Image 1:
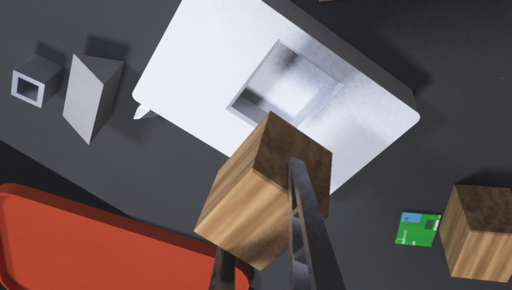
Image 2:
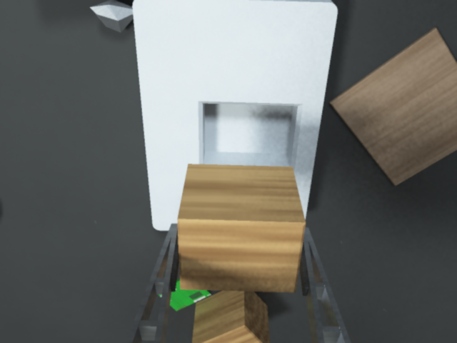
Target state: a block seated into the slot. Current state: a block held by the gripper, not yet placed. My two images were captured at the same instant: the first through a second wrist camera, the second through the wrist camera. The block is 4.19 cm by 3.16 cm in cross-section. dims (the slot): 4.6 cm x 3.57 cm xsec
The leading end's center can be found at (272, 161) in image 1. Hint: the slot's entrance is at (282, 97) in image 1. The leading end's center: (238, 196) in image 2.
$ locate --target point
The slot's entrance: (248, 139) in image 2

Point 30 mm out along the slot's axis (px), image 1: (275, 131)
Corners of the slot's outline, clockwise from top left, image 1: (279, 43), (339, 85), (284, 142), (230, 108)
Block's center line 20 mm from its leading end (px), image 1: (265, 191)
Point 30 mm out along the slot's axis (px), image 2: (250, 171)
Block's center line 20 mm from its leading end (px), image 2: (239, 226)
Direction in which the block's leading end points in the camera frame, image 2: [0.01, -0.50, 0.86]
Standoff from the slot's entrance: 44 mm
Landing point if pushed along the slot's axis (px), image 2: (238, 145)
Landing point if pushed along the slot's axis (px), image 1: (282, 107)
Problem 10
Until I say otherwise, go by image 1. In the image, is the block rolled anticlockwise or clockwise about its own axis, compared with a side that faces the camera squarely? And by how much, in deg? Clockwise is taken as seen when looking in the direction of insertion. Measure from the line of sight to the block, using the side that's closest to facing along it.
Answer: 24 deg clockwise
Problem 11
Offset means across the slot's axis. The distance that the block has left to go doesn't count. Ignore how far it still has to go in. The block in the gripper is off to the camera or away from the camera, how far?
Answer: Away from the camera, 6 mm.
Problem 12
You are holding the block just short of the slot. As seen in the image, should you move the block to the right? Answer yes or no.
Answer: No
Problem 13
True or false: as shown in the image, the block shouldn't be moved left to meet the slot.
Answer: False
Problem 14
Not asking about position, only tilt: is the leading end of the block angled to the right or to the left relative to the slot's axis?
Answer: Right
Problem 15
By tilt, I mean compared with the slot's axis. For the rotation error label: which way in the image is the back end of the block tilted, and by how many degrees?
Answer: Left, 2°
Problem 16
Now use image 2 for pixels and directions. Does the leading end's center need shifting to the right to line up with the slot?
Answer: Yes
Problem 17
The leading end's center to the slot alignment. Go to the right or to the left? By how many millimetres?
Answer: 5 mm right
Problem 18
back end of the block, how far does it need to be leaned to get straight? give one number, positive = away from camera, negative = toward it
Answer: +3°
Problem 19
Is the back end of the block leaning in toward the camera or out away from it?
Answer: toward
